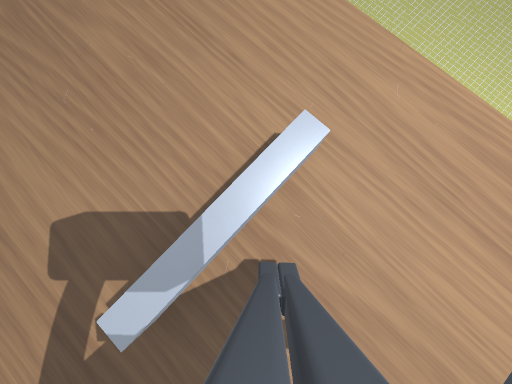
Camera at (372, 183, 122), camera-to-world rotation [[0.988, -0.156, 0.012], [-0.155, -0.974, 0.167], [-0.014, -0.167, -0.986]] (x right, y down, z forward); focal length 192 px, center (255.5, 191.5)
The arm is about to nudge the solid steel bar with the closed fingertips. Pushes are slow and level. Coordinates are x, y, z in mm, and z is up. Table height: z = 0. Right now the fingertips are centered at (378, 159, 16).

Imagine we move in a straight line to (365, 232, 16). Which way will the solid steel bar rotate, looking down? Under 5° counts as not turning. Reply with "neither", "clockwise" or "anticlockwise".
anticlockwise

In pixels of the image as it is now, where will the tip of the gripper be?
(233, 142)

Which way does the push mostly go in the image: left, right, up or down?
up

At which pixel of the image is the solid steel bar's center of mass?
(227, 219)
